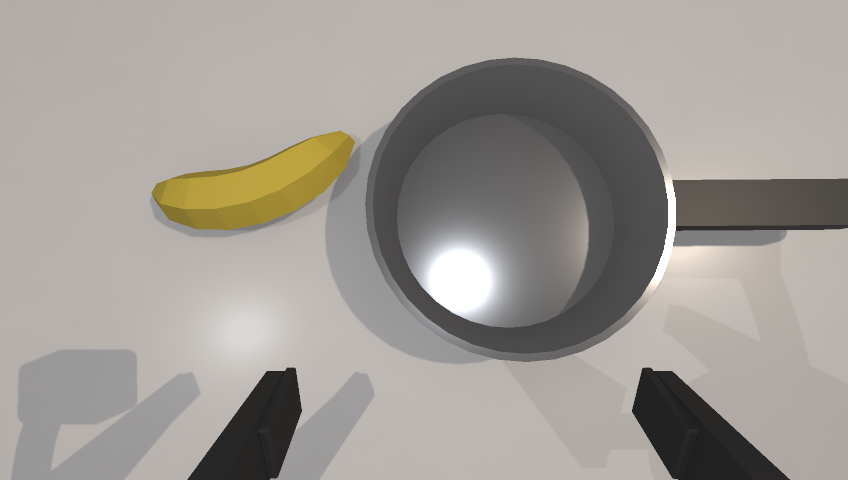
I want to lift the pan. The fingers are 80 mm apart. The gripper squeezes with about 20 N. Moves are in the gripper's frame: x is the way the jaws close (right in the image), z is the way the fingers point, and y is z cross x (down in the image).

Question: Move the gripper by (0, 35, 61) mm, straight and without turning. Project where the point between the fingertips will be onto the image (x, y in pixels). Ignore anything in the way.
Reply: (450, 350)

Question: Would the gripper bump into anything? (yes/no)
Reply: no

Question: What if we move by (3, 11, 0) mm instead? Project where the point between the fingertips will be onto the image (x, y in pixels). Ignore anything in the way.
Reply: (479, 425)

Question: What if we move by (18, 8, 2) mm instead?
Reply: (539, 408)

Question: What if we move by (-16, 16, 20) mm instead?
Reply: (404, 381)

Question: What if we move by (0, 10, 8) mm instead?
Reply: (463, 397)

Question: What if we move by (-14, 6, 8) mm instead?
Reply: (410, 385)

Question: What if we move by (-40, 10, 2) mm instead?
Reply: (305, 413)

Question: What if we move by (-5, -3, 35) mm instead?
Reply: (443, 302)
